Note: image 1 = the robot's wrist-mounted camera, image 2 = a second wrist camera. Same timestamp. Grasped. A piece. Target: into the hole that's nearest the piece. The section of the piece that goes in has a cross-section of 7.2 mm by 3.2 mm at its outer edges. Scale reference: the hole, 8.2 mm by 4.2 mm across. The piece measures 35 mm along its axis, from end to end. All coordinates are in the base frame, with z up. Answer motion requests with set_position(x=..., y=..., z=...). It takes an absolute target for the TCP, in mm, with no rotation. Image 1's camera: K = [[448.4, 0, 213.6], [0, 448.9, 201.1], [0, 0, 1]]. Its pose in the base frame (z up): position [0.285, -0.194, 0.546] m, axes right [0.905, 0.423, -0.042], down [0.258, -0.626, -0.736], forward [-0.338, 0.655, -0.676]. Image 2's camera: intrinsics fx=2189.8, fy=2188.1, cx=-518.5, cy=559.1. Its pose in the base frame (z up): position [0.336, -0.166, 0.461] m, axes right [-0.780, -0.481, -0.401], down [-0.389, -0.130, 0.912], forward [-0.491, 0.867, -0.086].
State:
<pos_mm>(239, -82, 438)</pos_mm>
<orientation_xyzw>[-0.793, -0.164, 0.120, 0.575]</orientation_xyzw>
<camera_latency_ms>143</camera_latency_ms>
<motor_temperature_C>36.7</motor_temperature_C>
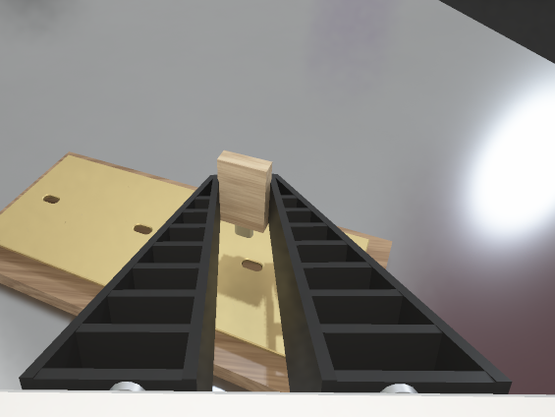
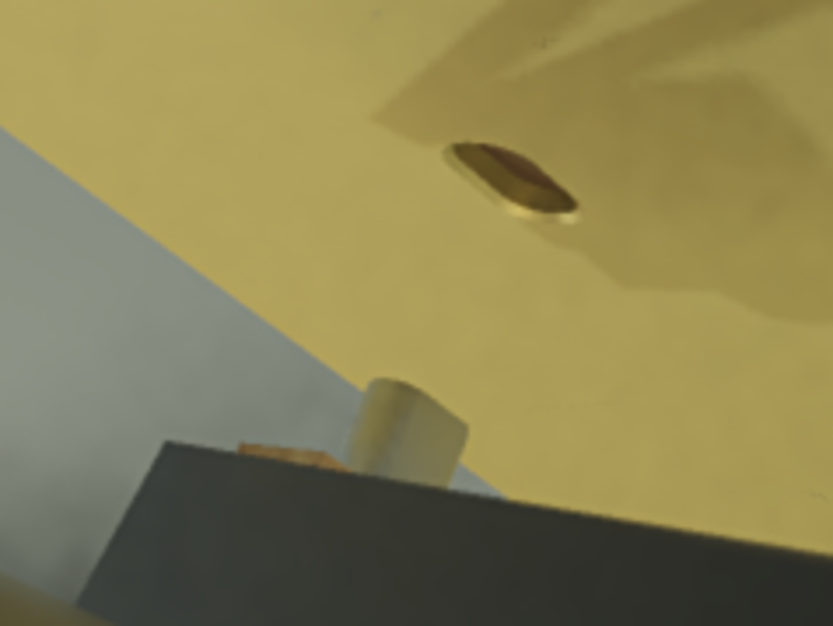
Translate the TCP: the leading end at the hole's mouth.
set_position(x=244, y=-87, z=427)
